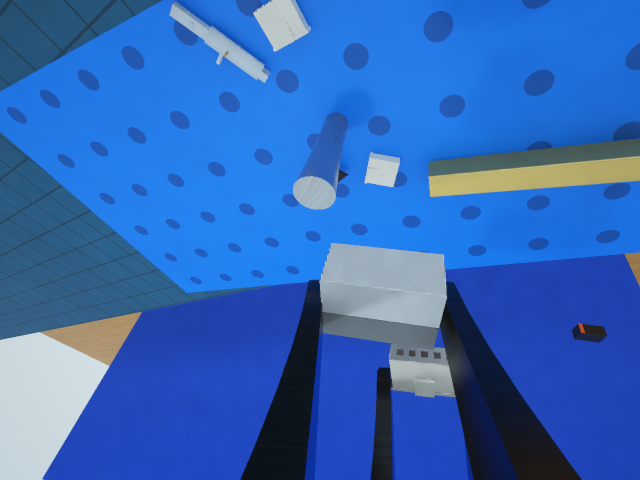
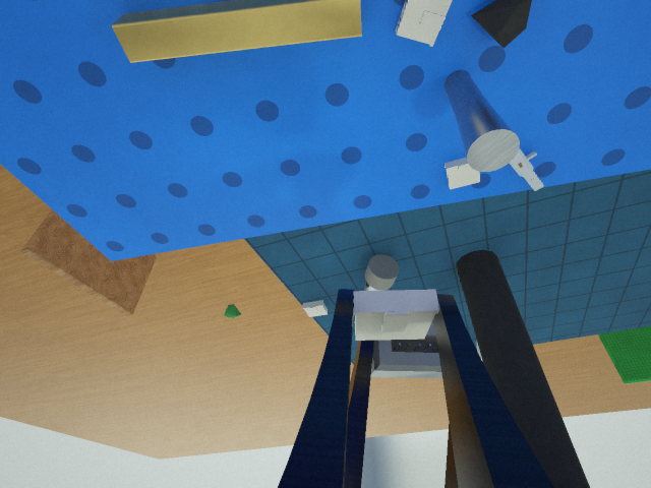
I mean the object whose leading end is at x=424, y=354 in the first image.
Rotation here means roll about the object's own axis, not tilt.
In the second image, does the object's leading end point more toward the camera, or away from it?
Away
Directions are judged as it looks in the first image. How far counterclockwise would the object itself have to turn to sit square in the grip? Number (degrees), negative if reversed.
5
